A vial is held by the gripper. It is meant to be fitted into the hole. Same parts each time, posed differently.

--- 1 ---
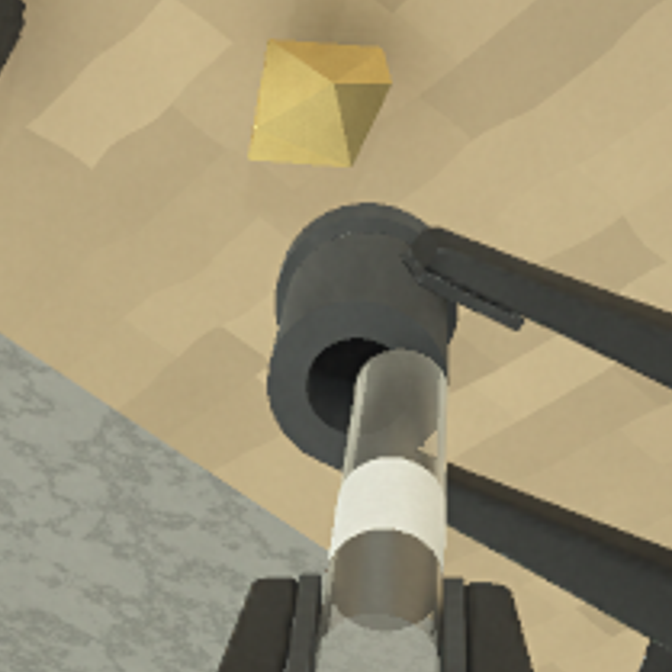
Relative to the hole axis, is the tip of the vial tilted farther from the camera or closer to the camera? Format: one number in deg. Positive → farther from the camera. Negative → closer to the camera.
-2.0

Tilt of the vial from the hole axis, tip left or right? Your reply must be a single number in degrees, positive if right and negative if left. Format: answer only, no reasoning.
0.9

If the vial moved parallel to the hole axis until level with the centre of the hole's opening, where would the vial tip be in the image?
(402, 385)

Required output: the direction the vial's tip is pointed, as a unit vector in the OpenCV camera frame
[0.03, -0.40, 0.92]

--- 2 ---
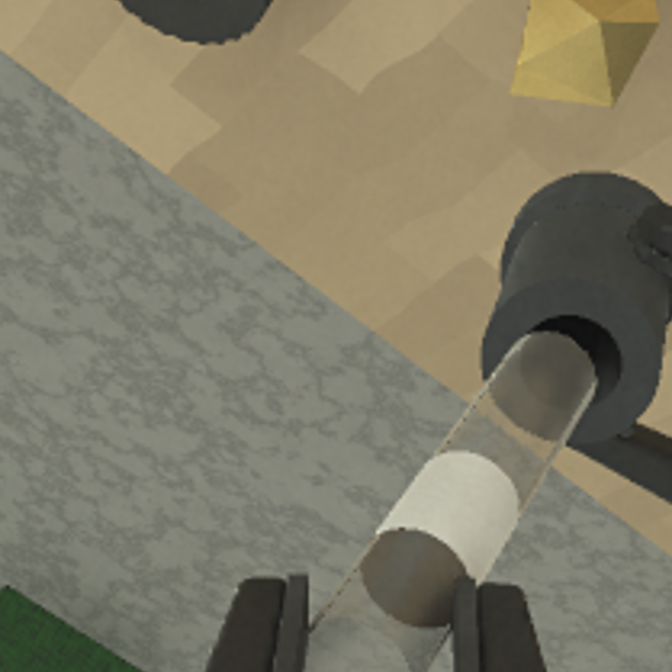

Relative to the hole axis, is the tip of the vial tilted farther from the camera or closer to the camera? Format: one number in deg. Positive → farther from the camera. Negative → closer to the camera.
-5.2

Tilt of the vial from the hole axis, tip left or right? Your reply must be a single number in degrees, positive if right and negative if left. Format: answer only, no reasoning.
9.5

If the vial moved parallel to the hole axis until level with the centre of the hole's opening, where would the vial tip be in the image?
(558, 349)

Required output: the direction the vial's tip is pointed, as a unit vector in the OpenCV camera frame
[0.35, -0.44, 0.83]

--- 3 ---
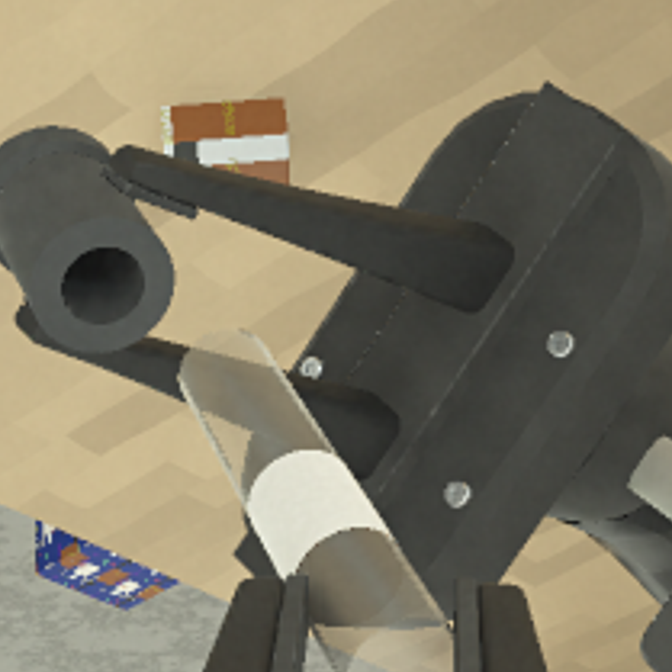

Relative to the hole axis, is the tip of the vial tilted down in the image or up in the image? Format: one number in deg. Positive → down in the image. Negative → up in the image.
0.0

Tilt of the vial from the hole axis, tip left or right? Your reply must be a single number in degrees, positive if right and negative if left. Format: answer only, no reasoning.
2.0

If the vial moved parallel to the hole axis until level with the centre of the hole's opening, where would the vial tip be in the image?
(103, 194)

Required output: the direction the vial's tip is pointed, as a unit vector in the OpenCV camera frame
[-0.35, -0.45, 0.82]
